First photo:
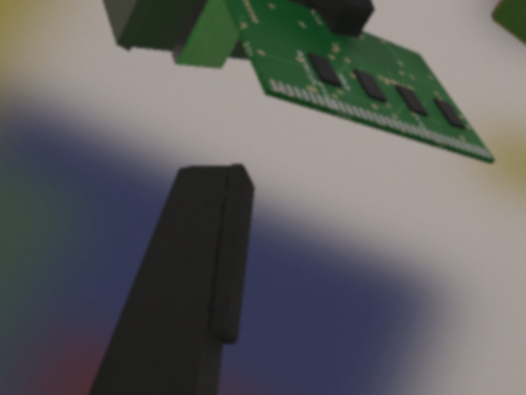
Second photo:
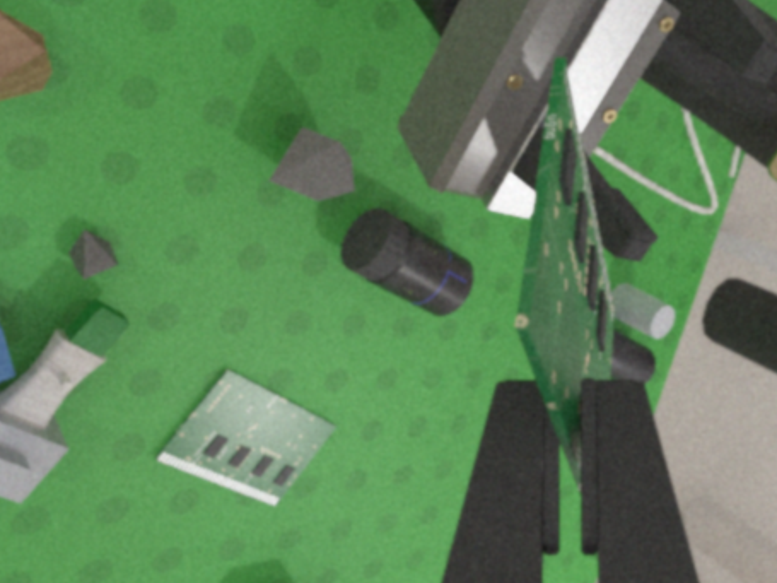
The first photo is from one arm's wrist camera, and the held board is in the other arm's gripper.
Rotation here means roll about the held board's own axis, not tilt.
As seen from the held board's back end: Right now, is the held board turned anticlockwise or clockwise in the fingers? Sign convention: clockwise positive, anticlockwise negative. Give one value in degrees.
-8.5

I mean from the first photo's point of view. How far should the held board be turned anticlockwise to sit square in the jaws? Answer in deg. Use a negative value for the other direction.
8.5

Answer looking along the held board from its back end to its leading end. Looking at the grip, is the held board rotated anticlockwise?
yes

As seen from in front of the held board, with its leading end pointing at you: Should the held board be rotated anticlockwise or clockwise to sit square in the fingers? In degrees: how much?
8.5° anticlockwise
